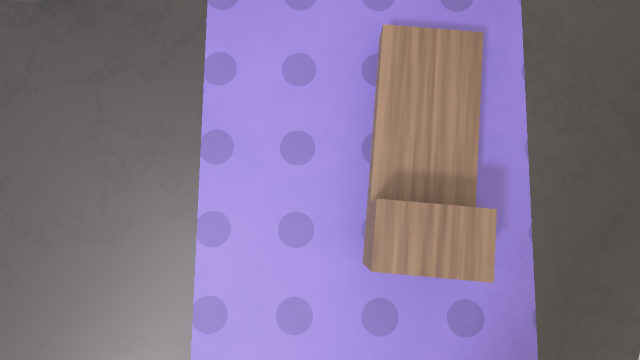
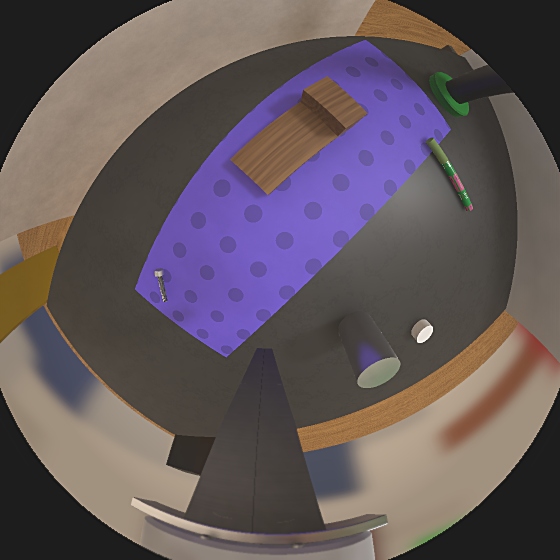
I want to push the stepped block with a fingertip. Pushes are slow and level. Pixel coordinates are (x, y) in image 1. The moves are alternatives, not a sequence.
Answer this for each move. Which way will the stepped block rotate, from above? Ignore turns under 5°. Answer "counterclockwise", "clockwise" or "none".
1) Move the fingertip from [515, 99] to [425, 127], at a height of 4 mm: counterclockwise
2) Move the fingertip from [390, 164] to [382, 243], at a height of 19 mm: counterclockwise
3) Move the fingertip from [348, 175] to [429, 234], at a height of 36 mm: counterclockwise
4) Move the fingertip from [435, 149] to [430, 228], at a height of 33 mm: none
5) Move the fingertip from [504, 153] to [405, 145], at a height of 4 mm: counterclockwise
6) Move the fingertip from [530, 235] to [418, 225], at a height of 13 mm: clockwise
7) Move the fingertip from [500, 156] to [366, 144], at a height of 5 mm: counterclockwise
